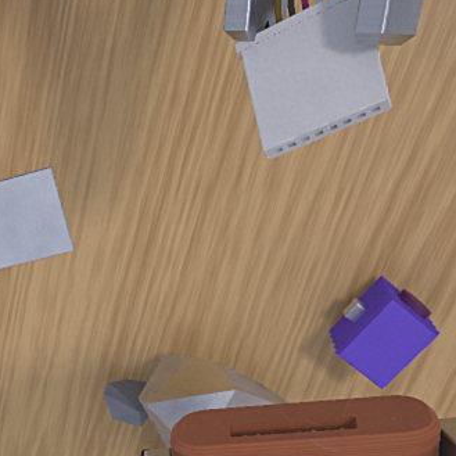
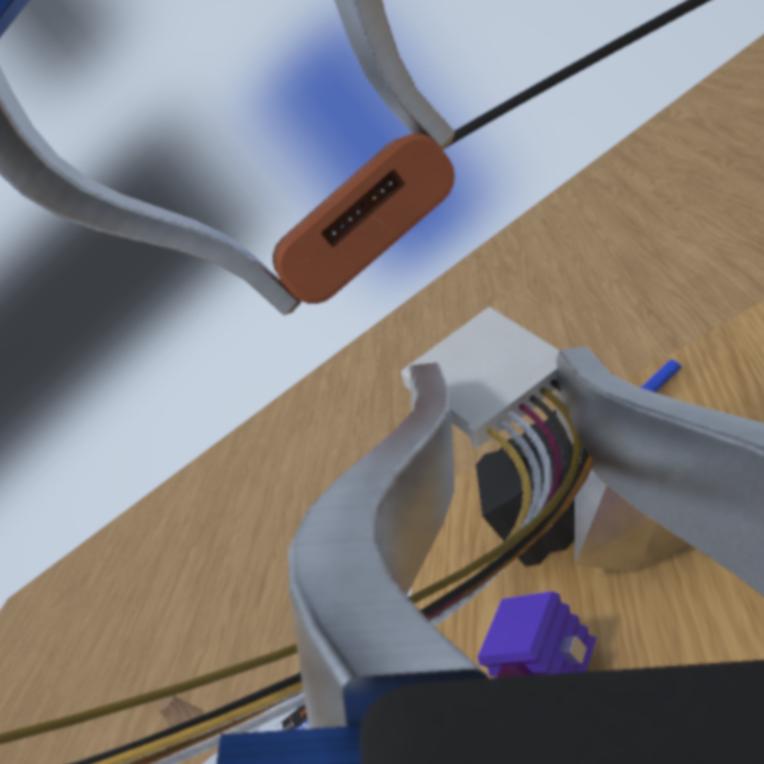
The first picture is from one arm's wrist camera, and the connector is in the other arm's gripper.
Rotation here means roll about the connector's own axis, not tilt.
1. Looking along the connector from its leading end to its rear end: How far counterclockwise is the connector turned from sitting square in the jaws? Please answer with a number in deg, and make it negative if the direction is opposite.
-10.9
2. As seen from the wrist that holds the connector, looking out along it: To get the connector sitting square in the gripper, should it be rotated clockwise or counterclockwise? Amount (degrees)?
Clockwise, 10.9 degrees
